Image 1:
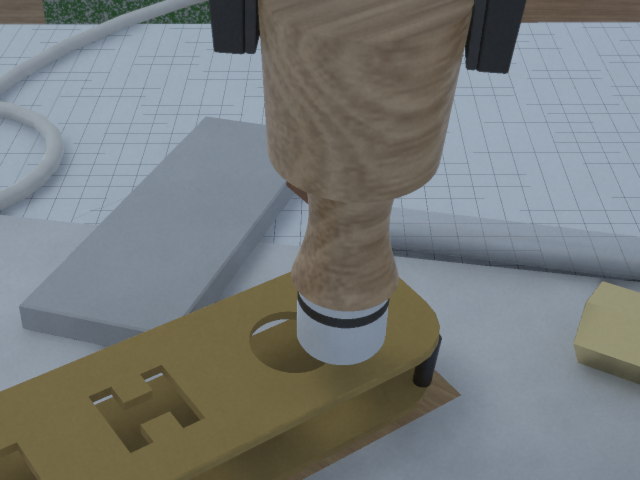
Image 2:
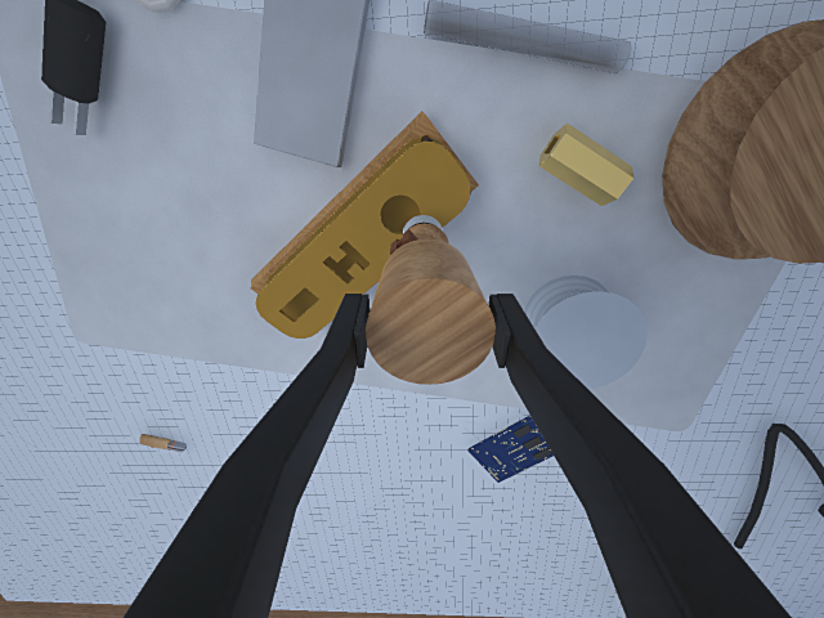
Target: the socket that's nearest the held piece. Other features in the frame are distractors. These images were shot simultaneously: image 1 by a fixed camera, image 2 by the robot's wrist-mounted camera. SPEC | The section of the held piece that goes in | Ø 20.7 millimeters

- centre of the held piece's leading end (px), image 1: (340, 334)
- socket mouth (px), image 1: (292, 341)
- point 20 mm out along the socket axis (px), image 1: (299, 280)
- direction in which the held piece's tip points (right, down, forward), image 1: [-0.04, 0.77, 0.64]
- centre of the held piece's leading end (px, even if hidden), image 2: (422, 234)
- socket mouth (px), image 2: (400, 215)
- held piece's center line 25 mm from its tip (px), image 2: (424, 253)
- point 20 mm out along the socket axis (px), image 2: (401, 228)
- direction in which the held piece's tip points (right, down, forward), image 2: [0.00, -0.53, 0.85]
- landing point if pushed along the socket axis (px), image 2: (421, 227)
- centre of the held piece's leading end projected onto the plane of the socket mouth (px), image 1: (335, 367)
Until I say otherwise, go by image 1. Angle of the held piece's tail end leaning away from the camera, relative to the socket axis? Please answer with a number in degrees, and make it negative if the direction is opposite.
0
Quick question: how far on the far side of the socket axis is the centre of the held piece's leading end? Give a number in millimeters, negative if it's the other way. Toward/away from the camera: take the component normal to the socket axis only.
-6
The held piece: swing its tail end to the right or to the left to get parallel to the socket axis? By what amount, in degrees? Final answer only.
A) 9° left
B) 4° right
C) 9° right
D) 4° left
B
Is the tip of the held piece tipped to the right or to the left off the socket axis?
right
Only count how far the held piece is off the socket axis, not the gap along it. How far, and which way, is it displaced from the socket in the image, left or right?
11 mm right
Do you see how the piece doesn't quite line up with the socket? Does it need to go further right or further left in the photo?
It needs to go further left.
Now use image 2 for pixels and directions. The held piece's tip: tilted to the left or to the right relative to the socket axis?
right
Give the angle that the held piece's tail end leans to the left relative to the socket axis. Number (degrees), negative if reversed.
4
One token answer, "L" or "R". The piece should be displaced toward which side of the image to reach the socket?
L
